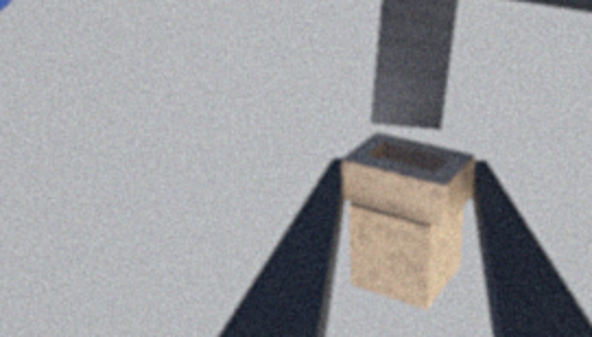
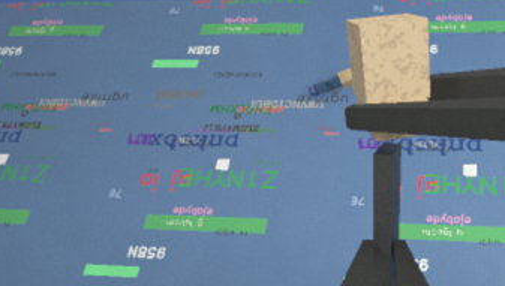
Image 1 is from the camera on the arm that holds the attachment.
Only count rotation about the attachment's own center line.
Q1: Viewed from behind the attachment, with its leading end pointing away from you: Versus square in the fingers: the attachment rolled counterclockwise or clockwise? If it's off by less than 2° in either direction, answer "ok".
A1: counterclockwise
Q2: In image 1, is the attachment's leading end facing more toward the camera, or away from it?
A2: toward
